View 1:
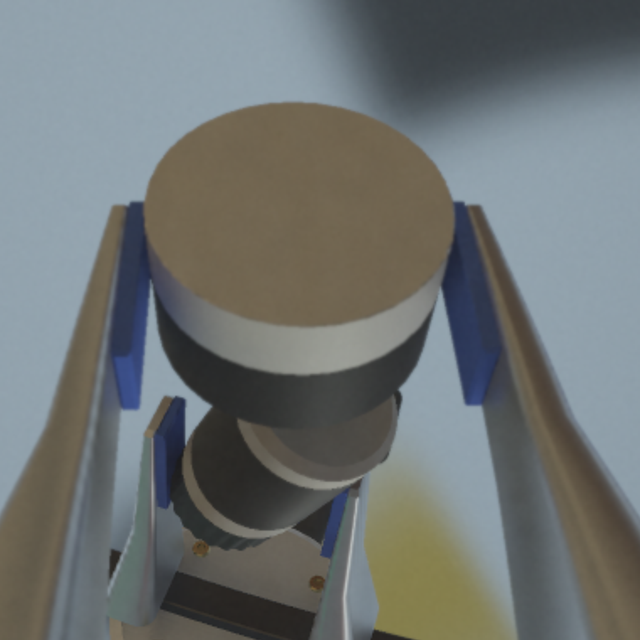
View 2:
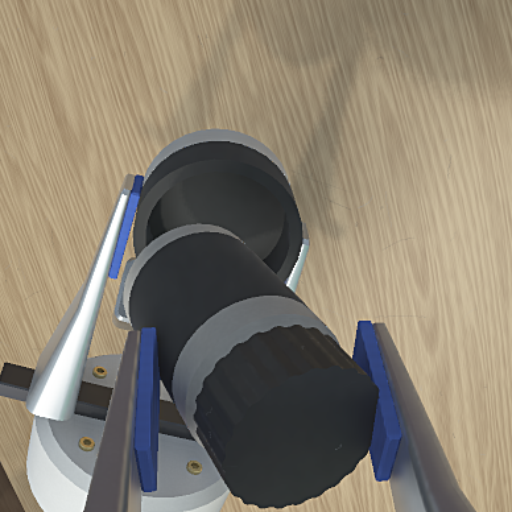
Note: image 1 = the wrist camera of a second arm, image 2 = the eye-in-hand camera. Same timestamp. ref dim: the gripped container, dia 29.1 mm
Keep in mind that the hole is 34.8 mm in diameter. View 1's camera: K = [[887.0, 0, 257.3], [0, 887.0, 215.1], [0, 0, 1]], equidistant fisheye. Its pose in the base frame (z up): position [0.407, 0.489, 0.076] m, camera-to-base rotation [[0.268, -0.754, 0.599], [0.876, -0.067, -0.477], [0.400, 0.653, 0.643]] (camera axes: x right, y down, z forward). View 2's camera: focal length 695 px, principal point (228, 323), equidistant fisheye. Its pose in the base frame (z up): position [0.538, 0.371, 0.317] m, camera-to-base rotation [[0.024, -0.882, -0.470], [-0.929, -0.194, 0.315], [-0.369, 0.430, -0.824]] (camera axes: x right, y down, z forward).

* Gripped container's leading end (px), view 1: (327, 397)
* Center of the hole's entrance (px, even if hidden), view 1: (292, 311)
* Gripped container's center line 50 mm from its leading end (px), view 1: (234, 486)
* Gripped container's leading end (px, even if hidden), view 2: (187, 284)
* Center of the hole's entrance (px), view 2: (218, 239)
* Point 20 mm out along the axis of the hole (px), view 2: (220, 280)
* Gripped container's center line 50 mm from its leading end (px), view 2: (295, 428)
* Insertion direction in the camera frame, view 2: [-0.04, -0.55, 0.84]
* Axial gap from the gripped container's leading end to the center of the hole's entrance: 22.3 mm
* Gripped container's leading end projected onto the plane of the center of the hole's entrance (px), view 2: (188, 237)
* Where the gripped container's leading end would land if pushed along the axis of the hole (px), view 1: (338, 319)

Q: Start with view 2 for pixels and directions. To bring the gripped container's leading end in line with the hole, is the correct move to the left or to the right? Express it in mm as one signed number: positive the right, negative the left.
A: 7.0

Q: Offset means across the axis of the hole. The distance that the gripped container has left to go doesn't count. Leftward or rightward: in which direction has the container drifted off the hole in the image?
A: Leftward

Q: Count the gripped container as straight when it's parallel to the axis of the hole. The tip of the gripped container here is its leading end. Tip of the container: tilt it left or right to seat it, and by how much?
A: Right by 20°

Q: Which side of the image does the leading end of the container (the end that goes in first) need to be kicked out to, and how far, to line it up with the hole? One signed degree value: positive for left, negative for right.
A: -20°

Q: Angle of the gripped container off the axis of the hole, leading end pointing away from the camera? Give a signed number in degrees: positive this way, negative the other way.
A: 1

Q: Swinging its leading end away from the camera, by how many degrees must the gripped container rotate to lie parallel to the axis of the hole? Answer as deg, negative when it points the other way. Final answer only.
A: -1
